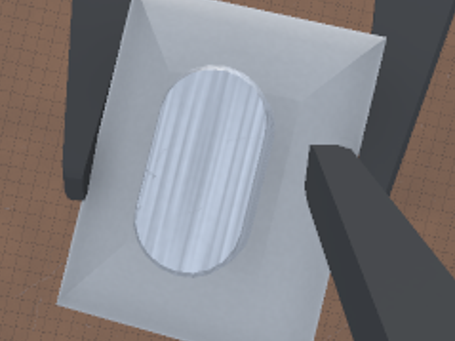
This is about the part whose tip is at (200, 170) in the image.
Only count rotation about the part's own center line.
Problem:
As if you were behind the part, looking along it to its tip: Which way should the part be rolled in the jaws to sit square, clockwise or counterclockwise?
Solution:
clockwise
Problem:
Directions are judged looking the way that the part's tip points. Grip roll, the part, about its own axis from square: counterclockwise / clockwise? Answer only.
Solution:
counterclockwise
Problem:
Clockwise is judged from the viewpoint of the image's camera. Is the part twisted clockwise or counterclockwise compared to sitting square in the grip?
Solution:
clockwise
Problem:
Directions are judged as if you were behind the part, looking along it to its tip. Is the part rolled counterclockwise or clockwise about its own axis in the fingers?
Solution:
counterclockwise
